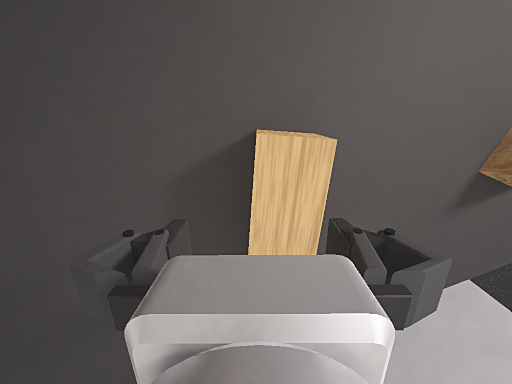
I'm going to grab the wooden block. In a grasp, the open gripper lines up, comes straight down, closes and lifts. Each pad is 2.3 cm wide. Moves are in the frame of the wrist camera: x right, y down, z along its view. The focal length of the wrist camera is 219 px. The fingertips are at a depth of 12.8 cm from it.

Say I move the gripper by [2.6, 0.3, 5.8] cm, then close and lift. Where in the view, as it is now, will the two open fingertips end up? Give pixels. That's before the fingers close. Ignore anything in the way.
[241, 226] and [336, 225]

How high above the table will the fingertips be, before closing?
5.8 cm

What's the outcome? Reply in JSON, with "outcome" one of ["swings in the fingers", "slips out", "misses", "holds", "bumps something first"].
{"outcome": "holds"}

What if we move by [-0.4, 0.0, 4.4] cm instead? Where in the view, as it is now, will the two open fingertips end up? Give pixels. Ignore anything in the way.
[201, 225] and [303, 224]

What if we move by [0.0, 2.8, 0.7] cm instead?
[193, 280] and [323, 280]
